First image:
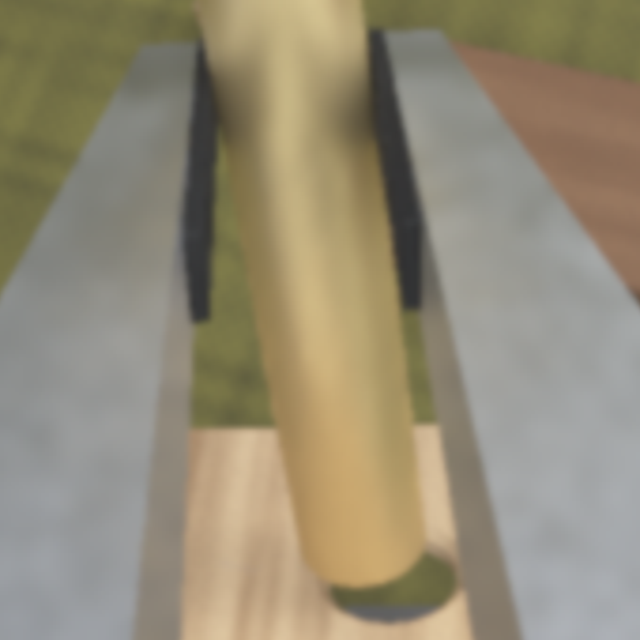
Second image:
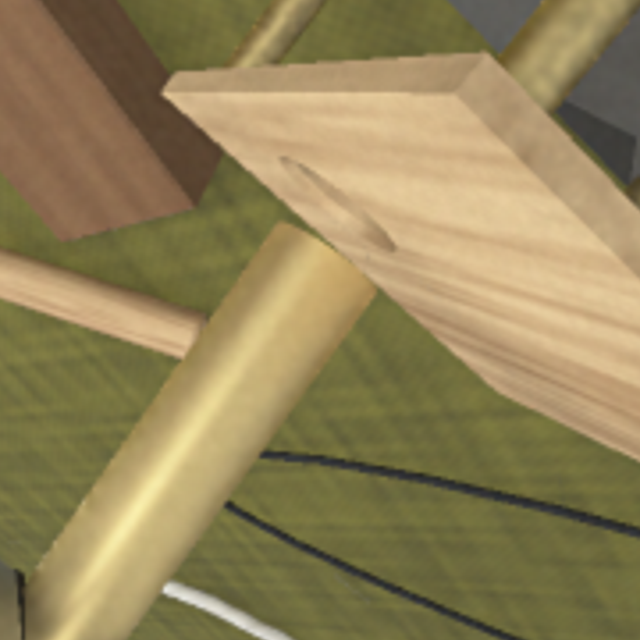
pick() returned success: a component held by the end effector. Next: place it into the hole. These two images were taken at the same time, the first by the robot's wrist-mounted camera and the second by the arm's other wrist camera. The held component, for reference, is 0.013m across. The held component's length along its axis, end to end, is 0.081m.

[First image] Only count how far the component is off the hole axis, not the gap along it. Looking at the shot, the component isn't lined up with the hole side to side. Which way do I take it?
Right

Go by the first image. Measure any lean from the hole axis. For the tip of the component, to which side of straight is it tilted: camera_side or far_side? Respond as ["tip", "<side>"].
["tip", "far_side"]

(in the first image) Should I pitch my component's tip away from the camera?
No.

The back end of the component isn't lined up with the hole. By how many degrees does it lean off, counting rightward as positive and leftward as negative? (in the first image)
-3°

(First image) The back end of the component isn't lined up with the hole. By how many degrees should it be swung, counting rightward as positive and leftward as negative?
+3°

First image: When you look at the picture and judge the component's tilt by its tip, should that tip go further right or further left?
The tip should go further left.
